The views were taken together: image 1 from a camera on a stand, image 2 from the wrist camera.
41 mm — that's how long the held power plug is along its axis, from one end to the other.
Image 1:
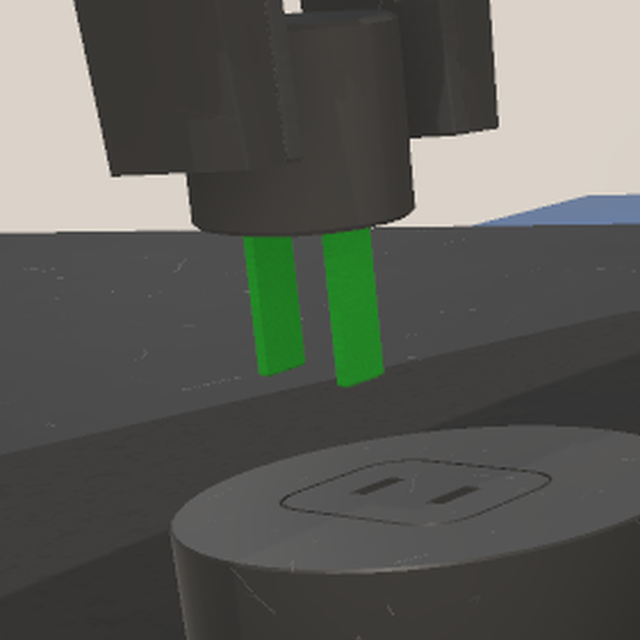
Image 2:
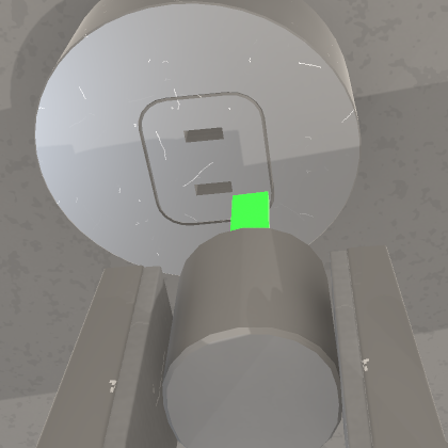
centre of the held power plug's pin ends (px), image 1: (321, 376)
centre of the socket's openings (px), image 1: (415, 490)
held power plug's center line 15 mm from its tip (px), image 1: (307, 251)
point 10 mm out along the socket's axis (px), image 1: (405, 411)
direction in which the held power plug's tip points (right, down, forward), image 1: [0.06, 0.95, 0.30]
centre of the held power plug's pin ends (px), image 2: (255, 225)
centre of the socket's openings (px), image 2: (208, 162)
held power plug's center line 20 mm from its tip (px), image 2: (255, 298)
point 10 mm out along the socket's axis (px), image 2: (204, 191)
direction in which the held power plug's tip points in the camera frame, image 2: [-0.06, -0.45, 0.89]
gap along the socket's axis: 16.1 mm
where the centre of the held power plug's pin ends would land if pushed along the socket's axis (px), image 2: (257, 175)
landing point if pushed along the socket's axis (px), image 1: (338, 507)
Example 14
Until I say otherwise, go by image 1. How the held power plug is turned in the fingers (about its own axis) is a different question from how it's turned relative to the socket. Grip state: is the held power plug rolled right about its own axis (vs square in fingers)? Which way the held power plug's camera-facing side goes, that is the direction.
yes
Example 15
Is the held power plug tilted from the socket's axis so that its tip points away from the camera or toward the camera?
away
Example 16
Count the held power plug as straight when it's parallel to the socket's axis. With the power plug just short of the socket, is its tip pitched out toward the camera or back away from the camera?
Back away from the camera
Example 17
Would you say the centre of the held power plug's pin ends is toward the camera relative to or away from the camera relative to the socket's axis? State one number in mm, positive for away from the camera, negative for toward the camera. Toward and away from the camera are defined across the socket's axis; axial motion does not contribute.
-3.4
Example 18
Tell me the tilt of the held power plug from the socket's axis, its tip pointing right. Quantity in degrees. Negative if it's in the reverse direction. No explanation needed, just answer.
-1
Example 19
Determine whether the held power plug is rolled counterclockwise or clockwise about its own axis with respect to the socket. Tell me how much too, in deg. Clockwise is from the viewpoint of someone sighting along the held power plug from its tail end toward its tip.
1° counterclockwise
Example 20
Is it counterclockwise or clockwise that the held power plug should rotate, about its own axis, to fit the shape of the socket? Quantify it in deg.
1° clockwise
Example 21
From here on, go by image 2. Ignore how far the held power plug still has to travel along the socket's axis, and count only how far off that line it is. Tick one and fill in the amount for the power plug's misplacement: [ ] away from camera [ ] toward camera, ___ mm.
Away from camera, 2.3 mm
